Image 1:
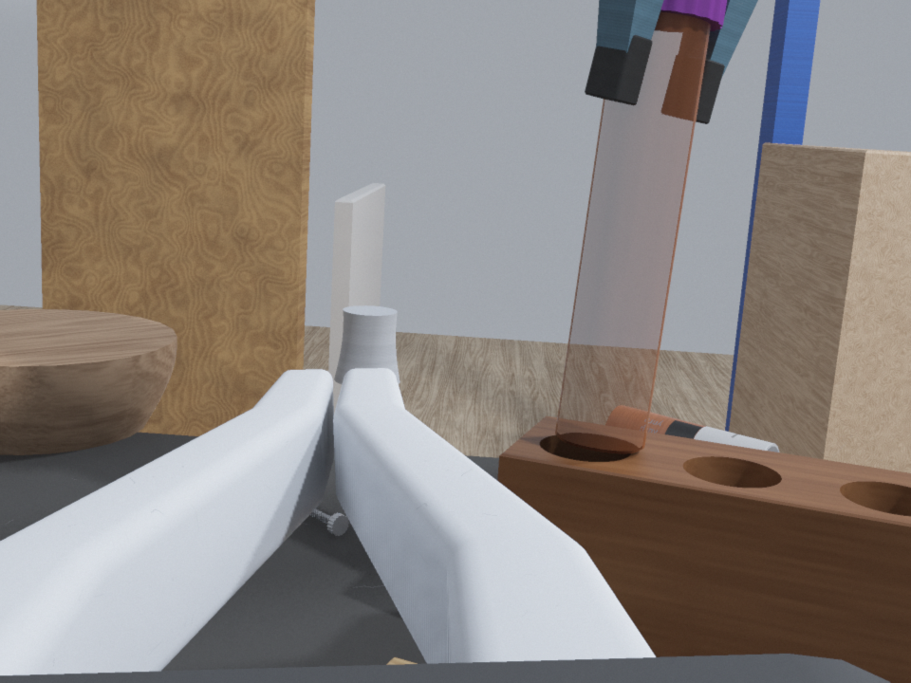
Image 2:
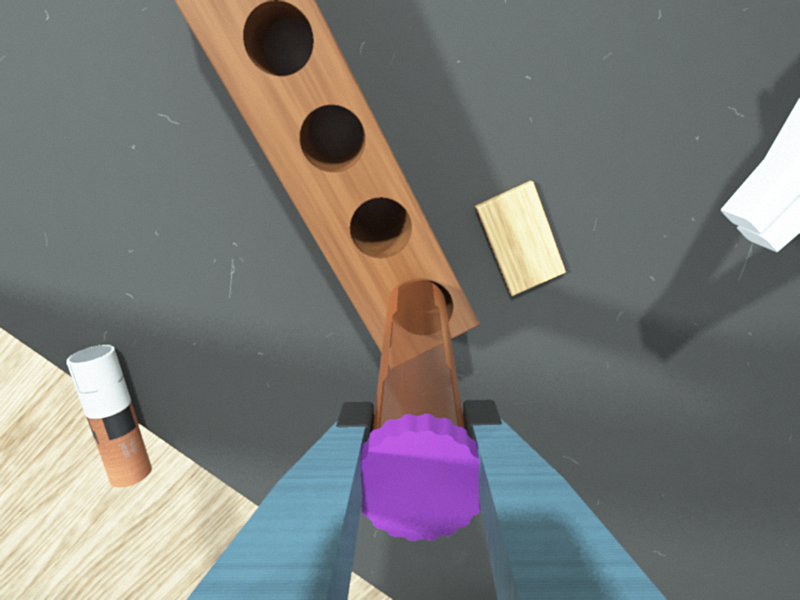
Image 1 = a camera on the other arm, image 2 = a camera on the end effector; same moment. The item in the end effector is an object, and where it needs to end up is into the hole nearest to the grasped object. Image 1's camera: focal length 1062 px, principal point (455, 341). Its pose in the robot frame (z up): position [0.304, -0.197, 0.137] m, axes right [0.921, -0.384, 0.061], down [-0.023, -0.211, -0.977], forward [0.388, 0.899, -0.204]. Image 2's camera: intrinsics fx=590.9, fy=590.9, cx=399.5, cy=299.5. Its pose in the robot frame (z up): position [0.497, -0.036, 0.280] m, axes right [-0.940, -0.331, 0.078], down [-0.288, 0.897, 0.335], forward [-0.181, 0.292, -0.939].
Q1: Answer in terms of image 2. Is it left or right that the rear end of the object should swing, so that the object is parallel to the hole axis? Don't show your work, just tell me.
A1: Right
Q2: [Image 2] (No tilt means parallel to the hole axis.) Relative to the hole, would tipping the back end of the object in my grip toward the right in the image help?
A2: Yes
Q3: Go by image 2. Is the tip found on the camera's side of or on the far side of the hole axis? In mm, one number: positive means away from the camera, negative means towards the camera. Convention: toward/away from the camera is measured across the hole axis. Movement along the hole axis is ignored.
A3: -3
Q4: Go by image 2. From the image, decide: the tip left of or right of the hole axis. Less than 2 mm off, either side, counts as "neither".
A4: Left
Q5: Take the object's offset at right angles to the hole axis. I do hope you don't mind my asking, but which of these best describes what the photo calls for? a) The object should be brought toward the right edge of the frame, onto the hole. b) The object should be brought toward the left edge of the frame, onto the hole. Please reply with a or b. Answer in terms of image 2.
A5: a
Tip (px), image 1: (599, 442)
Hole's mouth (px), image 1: (585, 447)
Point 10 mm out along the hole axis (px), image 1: (588, 410)
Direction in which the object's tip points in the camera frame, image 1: [-0.13, 0.98, 0.13]
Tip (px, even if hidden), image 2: (416, 305)
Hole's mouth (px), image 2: (424, 308)
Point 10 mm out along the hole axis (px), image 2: (427, 317)
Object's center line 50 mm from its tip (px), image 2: (417, 359)
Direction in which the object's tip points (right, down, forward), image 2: [0.02, -0.34, 0.94]
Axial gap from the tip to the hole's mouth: 1 mm
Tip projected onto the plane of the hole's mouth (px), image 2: (415, 304)
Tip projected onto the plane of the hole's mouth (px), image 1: (598, 447)
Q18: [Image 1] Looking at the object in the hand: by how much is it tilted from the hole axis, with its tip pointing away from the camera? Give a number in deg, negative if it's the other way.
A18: -5
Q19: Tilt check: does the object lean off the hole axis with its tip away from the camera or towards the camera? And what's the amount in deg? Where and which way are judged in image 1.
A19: Towards, 5°
